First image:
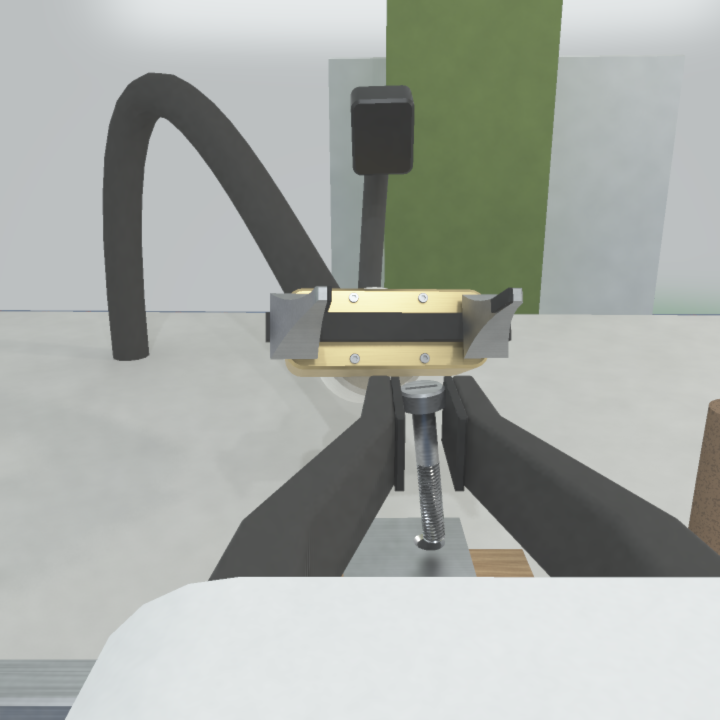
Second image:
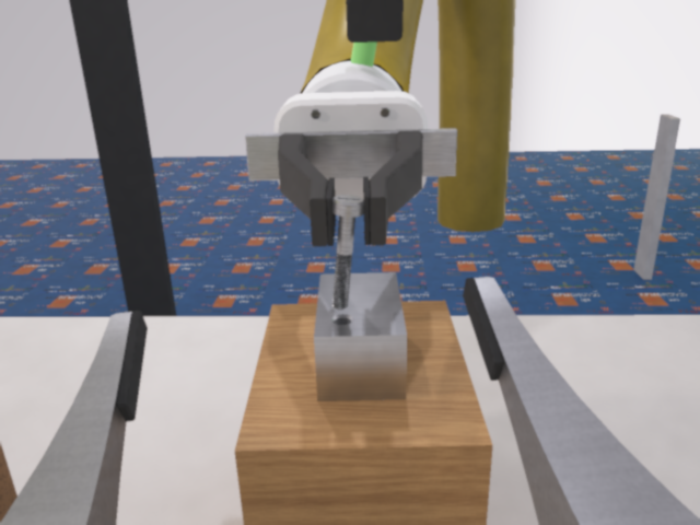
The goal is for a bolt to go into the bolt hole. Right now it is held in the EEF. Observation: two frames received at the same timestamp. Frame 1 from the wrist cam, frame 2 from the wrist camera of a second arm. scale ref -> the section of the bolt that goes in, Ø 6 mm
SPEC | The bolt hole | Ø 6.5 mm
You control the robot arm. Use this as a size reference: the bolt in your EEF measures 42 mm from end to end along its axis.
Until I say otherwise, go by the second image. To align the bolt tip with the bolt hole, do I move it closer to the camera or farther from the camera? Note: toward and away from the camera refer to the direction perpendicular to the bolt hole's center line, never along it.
Closer
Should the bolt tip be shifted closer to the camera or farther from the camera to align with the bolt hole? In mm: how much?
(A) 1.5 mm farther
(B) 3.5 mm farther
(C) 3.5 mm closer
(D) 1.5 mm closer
C
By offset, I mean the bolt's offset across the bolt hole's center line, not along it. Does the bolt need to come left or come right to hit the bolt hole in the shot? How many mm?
Right, 0.7 mm
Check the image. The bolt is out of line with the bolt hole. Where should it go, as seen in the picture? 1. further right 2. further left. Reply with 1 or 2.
1
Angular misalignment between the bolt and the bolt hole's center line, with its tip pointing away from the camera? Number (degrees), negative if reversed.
-0.1
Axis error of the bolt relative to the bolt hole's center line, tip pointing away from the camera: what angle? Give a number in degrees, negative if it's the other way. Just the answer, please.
-0.1
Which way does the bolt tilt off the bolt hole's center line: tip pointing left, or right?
Left
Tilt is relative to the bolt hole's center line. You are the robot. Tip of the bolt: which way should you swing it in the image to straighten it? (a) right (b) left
a
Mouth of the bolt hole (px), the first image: [429, 541]
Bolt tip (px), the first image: [434, 537]
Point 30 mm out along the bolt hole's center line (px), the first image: [432, 438]
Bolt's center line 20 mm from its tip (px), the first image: [428, 468]
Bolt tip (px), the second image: [340, 306]
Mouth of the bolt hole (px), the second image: [342, 319]
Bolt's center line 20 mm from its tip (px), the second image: [344, 257]
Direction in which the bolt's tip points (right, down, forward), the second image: [-0.08, 0.92, 0.38]
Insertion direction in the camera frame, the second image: [0.03, 0.92, 0.39]
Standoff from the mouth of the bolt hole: 3.5 mm
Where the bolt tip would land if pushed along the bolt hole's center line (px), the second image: [340, 315]
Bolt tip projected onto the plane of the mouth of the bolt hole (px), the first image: [433, 549]
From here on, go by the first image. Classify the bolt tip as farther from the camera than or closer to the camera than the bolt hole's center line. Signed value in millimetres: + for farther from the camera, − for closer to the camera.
-3.3
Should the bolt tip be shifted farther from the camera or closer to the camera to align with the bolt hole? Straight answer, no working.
Farther
